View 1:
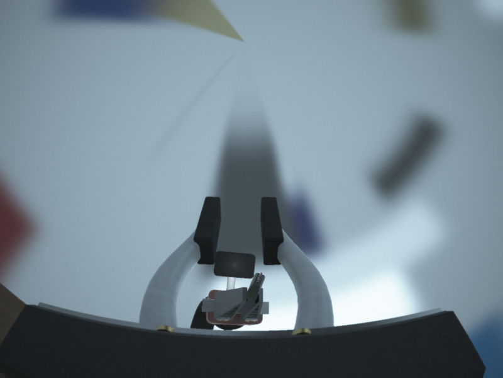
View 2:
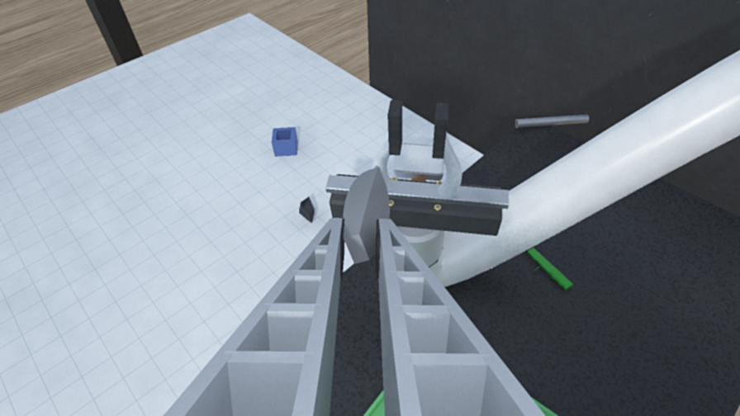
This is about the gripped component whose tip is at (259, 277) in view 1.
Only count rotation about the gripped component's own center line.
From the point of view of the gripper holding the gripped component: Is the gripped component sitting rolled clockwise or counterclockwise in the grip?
counterclockwise
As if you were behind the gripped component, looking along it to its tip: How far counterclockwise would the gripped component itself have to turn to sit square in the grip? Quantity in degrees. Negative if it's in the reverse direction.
-21.4
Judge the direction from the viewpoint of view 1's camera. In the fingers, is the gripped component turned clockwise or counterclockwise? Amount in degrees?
21.4° clockwise
